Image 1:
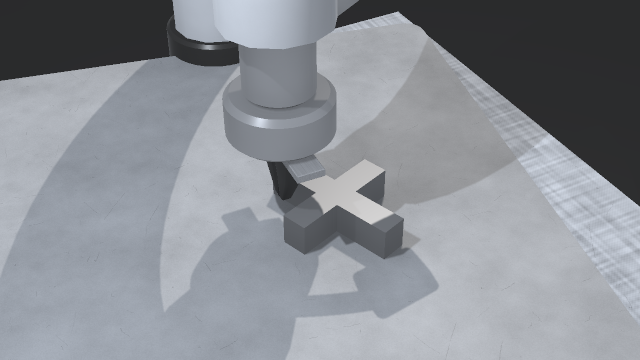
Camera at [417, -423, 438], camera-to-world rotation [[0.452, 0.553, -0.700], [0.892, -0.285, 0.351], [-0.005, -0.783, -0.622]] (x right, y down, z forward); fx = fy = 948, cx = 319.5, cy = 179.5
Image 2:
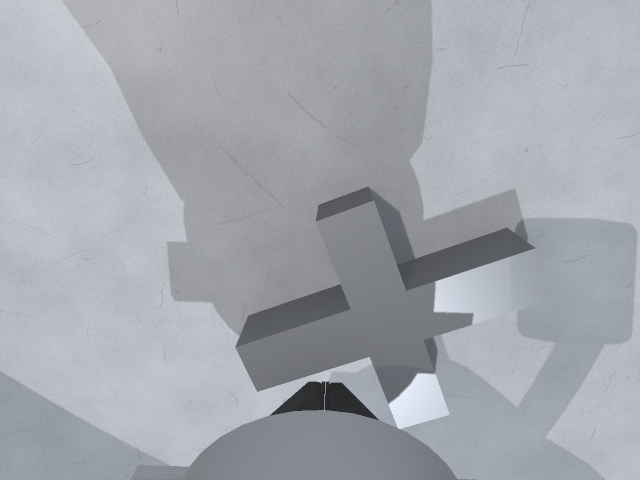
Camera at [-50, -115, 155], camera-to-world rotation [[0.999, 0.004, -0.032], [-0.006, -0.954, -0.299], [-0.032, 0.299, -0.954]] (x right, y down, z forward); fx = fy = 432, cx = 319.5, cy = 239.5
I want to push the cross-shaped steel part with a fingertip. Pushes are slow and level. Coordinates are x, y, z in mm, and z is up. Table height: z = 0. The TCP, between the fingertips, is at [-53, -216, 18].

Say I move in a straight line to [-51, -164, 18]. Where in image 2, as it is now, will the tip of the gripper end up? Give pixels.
[331, 257]

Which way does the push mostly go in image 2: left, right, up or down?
up

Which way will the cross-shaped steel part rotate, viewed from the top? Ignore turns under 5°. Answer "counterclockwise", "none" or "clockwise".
clockwise
